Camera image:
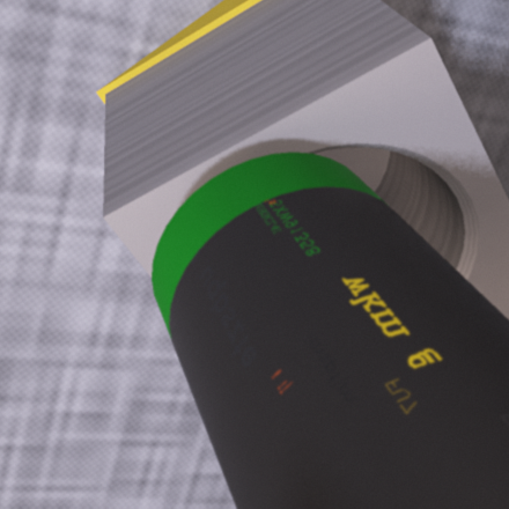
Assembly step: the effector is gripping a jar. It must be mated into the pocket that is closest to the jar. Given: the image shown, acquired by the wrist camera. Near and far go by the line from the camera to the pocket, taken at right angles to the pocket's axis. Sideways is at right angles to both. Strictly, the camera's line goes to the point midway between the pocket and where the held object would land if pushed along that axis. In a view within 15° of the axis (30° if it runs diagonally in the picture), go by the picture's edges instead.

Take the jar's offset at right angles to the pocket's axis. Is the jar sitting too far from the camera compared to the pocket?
No
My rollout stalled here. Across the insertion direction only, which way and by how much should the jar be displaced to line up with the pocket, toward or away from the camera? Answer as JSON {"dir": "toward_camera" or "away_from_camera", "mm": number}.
{"dir": "away_from_camera", "mm": 13.7}
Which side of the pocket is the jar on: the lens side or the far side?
the lens side
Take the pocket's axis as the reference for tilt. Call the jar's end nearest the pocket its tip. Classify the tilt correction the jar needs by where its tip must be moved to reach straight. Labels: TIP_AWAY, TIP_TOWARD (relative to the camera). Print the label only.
TIP_AWAY
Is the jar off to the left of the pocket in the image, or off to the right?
It's off to the left.
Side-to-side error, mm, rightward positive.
-14.1 mm
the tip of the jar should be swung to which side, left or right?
right
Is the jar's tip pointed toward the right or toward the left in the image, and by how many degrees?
Toward the left, 11°
